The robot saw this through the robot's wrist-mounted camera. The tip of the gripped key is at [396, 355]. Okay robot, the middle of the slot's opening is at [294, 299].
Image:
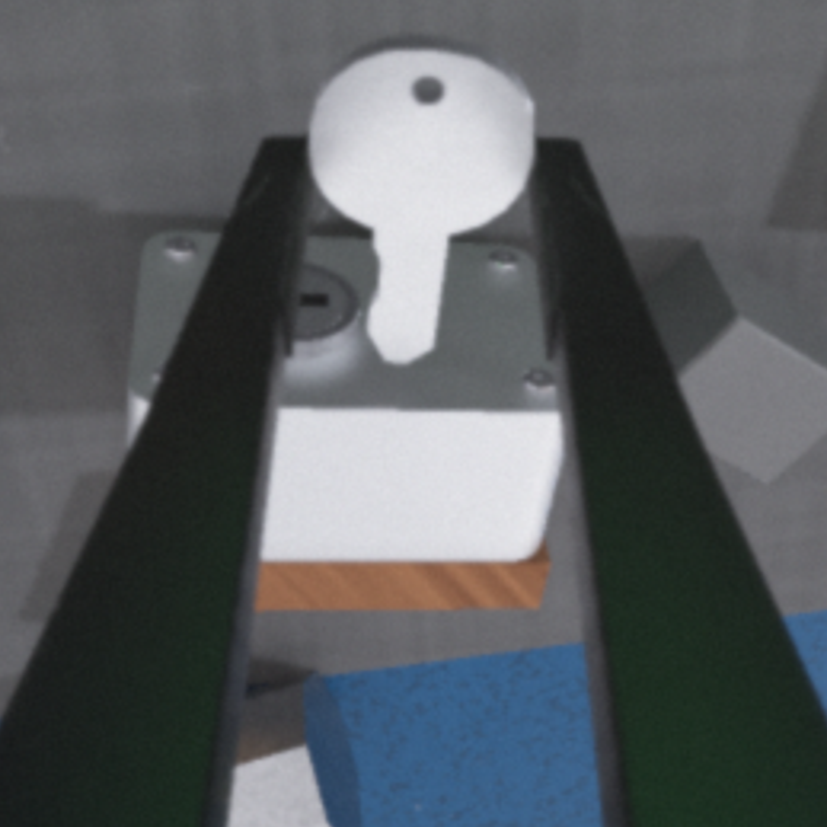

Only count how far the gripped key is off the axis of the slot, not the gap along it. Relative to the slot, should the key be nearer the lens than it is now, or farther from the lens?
Farther

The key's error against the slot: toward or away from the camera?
Toward

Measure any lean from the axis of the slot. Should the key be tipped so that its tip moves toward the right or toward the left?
Its tip should move toward the left.

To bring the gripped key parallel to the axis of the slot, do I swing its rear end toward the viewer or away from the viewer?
away

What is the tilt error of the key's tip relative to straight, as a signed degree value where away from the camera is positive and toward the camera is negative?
+5°

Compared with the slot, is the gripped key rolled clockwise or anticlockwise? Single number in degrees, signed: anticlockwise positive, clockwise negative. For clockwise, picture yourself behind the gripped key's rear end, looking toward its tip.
-7

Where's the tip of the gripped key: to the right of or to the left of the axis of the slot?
right

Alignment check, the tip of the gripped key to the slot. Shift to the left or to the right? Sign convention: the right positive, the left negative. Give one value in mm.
-14.7
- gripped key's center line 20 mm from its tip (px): [409, 239]
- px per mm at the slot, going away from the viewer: 4.3
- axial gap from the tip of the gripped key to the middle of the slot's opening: 1.9 mm
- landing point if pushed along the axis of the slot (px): [394, 366]
